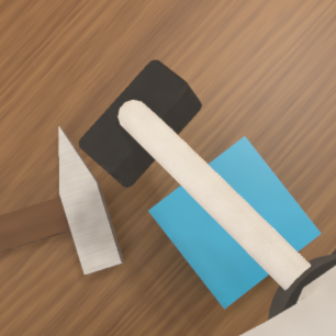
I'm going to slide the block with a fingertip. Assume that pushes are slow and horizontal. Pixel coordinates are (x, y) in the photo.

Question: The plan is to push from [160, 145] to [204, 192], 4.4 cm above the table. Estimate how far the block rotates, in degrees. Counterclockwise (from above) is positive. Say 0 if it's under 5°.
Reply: 0
